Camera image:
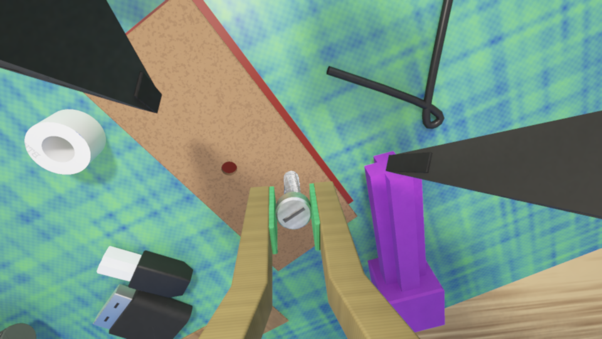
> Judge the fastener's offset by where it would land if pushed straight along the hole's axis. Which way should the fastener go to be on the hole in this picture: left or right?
left
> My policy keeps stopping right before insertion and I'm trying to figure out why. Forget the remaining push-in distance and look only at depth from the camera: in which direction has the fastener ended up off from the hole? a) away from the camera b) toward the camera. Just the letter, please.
b
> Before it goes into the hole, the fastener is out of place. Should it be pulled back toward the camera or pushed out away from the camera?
Pushed out
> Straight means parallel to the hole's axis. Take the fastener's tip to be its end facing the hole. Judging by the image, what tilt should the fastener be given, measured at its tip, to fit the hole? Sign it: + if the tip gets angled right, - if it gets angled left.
-8°
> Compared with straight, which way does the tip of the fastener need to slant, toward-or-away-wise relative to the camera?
Toward the camera
